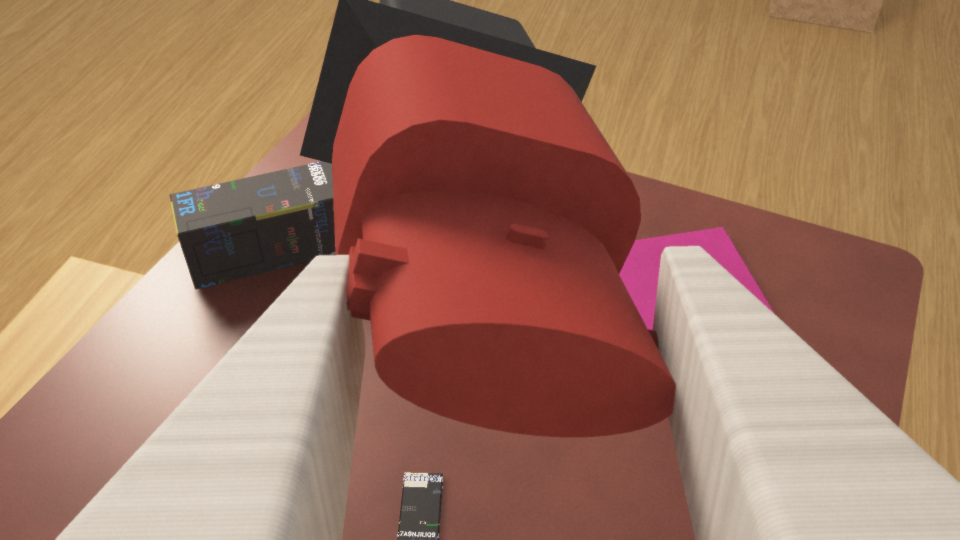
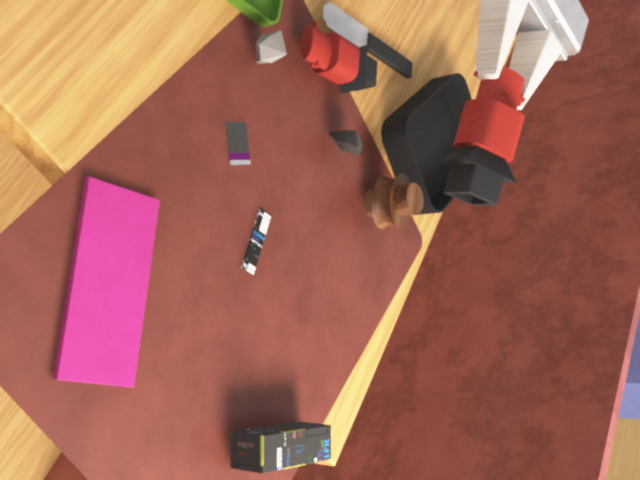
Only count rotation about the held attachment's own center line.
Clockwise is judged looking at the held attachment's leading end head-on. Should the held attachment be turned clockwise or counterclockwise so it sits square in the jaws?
Clockwise
